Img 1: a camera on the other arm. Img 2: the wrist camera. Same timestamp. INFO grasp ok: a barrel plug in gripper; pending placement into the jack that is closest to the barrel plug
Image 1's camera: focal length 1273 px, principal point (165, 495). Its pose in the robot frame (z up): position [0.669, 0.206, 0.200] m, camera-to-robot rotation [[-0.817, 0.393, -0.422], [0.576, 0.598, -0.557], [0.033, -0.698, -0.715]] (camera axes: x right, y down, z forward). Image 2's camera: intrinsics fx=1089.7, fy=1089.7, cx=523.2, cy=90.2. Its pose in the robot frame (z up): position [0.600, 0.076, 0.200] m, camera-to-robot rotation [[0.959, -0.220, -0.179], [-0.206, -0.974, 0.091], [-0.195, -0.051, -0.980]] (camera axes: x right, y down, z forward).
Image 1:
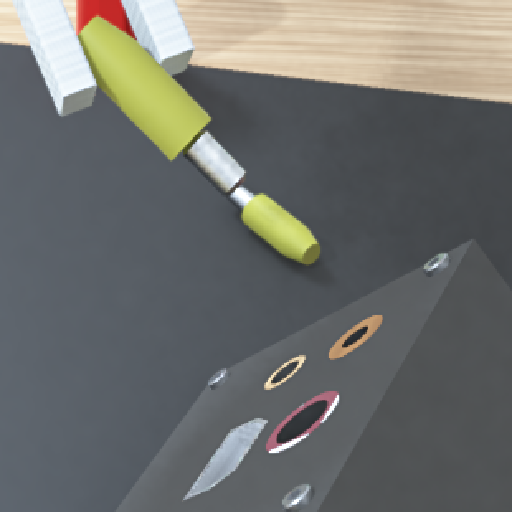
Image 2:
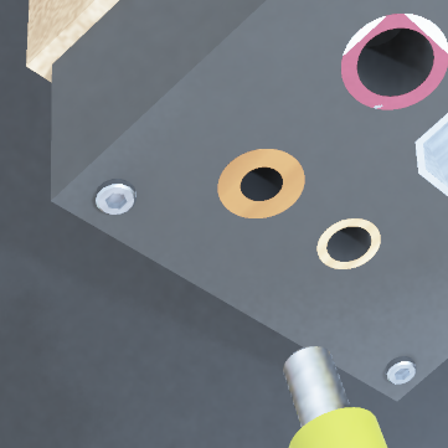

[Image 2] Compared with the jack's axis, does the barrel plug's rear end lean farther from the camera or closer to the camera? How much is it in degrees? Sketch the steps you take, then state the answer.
Tip at (305, 358)
10 mm back along its center line: (330, 430)
If it were straight, that would be at (322, 425)
The difference has a component of 7.5 px farther from the camera
At about 6.36 px/mm, that's 7.5 / 6.36 = 1.2 mm
Its rear end leans asin(1.2 / 10) = 7° that way, so its tip points closer to the camera
Final answer: farther, 7°
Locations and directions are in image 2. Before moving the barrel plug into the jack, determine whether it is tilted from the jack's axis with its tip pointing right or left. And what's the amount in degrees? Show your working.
Tip at (305, 358)
10 mm back along its center line: (330, 430)
If it were straight, that would be at (322, 425)
The difference has a component of 7.0 px right
At about 9.83 px/mm, that's 7.0 / 9.83 = 0.7 mm
Its rear end leans asin(0.7 / 10) = 4° that way, so its tip points left
Final answer: left, 4°
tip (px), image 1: (237, 187)
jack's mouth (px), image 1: (355, 337)
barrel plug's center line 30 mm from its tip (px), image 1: (109, 55)
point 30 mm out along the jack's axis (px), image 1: (249, 202)
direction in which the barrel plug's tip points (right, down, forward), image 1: [0.71, 0.68, 0.17]
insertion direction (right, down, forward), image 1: [0.63, 0.72, 0.28]
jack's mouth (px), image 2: (261, 184)
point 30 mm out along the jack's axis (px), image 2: (300, 337)
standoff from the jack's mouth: 33.3 mm
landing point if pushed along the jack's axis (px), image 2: (261, 184)
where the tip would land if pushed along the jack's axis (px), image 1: (355, 337)
